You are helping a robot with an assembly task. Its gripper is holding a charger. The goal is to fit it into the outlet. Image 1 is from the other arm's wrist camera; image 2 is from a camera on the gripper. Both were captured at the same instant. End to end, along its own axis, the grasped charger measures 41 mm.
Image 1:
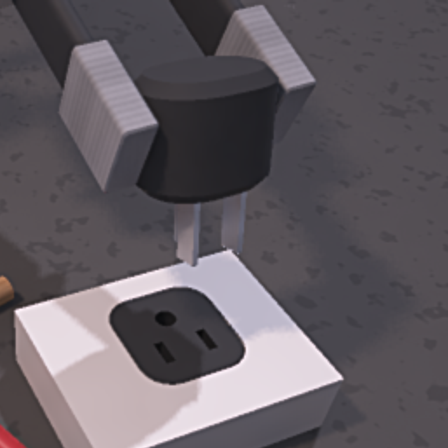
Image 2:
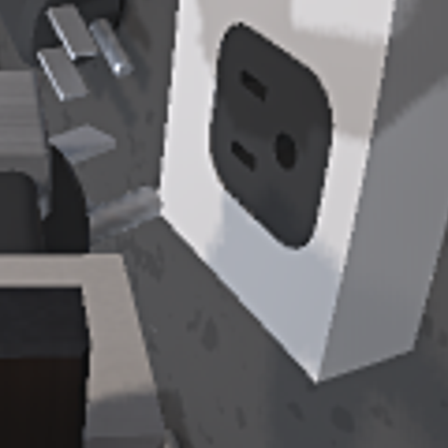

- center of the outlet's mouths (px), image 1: (176, 332)
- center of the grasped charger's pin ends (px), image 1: (197, 248)
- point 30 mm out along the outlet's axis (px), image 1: (194, 242)
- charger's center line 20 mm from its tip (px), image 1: (200, 166)
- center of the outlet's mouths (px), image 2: (265, 134)
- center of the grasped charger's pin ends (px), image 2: (125, 185)
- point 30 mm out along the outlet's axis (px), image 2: (93, 165)
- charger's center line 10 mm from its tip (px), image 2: (72, 207)
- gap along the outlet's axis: 25.7 mm
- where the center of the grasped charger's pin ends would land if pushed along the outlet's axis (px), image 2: (270, 157)
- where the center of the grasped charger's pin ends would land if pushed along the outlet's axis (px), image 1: (181, 324)
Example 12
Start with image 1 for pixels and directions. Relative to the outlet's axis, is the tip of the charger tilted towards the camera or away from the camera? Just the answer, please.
towards
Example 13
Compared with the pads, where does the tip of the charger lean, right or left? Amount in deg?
2 deg left
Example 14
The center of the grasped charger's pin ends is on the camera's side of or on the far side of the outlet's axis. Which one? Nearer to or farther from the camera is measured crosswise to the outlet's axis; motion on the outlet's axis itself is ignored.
far side
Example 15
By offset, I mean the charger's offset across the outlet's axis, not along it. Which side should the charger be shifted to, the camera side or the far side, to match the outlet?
The camera side, 3.6 mm.
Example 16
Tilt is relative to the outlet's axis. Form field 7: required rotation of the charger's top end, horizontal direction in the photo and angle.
Right, 9°
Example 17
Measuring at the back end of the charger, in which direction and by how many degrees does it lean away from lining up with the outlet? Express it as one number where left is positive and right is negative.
+9°
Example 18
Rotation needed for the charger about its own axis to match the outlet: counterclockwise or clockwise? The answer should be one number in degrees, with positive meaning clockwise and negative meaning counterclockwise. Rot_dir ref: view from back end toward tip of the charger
4
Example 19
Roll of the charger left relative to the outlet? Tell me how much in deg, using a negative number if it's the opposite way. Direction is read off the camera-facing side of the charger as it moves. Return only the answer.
-4
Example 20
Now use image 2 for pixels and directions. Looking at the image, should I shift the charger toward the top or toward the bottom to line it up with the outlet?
Shift it toward the top of the image.
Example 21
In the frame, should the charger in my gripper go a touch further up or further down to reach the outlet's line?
up
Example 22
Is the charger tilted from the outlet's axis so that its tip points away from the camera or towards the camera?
away
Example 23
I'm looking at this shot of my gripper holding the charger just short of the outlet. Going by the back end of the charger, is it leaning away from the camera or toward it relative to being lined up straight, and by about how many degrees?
Toward the camera, 13°
